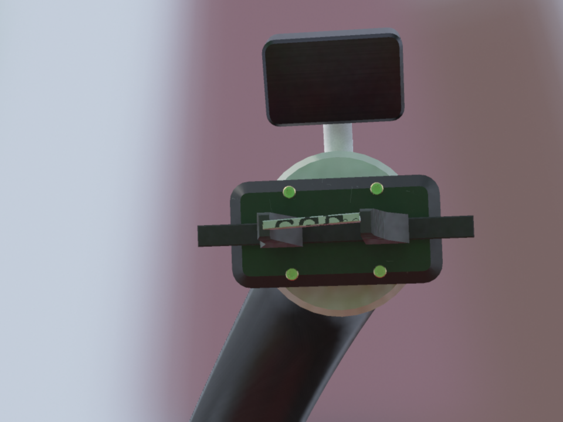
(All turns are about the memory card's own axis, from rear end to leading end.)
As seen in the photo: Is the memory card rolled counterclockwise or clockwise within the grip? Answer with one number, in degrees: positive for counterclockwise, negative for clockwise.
+3
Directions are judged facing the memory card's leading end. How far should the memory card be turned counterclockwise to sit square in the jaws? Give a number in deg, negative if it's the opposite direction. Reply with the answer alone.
-3
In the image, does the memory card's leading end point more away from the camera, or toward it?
toward
